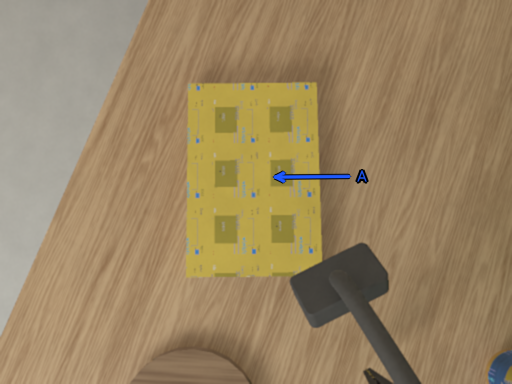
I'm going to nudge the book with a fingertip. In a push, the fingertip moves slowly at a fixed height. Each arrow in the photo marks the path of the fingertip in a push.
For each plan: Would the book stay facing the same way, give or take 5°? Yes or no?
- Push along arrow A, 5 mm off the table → Yes
